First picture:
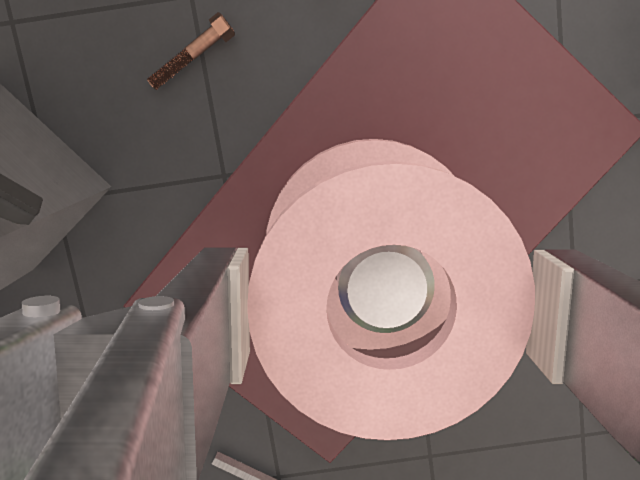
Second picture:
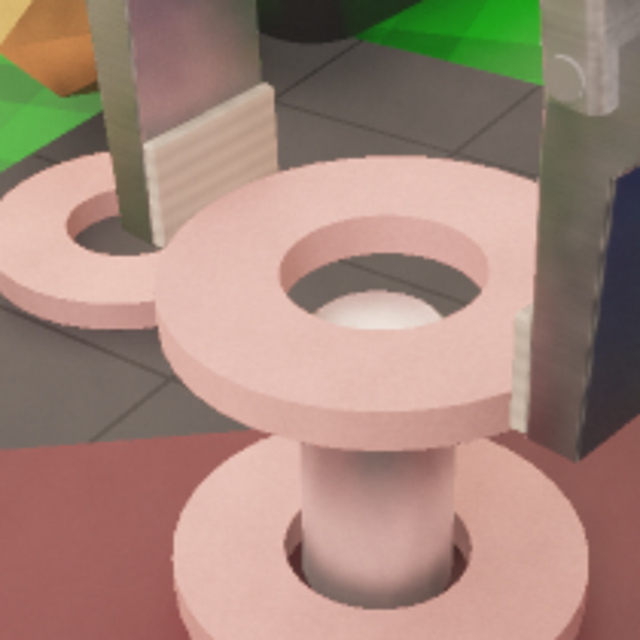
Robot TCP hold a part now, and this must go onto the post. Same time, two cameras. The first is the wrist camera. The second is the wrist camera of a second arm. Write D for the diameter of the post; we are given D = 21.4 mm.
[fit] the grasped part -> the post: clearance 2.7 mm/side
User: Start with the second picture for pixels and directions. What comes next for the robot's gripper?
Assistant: It's lined up and straight, so guide it straight on.
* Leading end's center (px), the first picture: [388, 299]
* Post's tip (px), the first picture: [387, 290]
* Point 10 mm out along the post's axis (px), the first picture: [392, 305]
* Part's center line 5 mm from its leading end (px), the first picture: [391, 306]
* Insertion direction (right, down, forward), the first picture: [-0.02, -0.23, 0.97]
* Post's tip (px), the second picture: [376, 327]
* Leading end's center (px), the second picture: [383, 308]
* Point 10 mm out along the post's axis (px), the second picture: [376, 263]
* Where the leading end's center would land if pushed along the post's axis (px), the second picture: [383, 323]
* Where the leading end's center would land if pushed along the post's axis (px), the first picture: [387, 296]
